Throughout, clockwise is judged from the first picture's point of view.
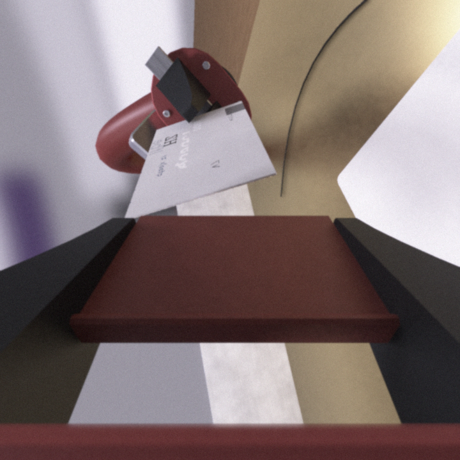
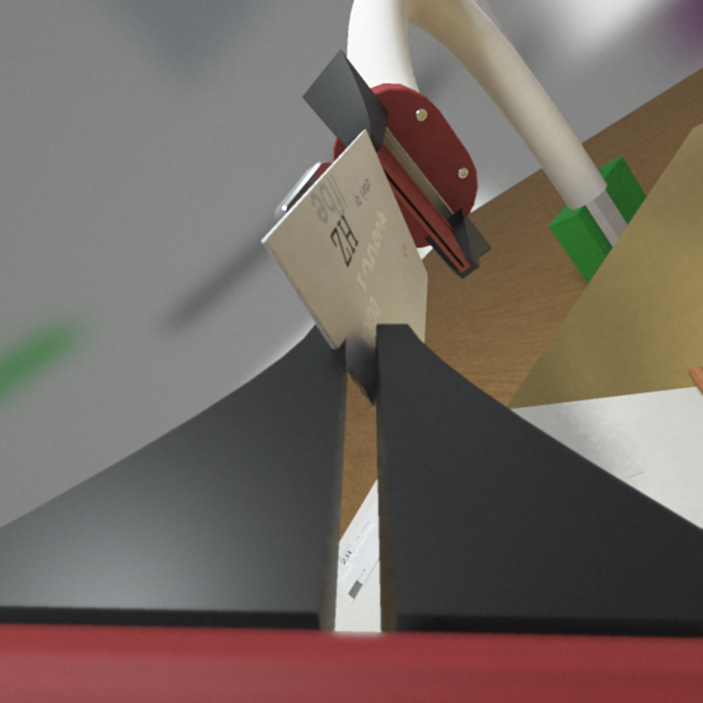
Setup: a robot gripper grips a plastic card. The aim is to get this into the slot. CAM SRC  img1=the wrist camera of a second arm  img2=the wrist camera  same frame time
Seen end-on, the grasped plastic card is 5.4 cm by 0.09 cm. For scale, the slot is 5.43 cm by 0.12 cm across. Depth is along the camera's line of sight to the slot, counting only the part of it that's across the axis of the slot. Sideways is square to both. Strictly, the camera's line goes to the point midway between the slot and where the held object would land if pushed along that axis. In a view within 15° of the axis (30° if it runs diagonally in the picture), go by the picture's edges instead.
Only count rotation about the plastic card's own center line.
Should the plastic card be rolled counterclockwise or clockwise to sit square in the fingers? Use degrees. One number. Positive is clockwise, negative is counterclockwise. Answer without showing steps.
-28
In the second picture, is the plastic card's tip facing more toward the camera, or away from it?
away
